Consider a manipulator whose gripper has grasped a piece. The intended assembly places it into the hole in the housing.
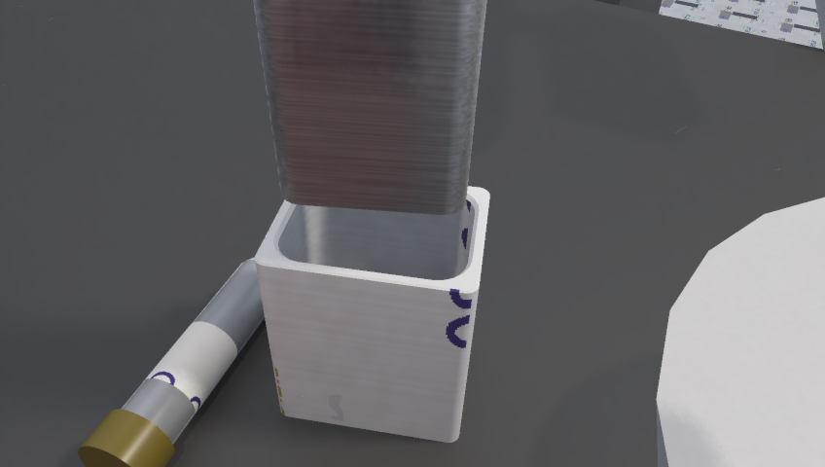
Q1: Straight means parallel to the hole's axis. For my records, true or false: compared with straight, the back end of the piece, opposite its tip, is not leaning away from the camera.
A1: True
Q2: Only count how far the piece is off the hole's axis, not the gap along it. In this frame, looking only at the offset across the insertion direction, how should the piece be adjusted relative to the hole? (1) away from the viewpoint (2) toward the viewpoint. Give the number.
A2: 1
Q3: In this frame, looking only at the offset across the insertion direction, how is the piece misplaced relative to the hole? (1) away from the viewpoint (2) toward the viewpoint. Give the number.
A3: 2
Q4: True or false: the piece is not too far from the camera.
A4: True
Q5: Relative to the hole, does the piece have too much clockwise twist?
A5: No.
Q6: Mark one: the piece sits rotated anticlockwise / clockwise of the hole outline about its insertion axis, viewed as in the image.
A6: anticlockwise
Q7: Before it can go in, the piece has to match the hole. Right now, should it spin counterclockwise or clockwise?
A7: clockwise
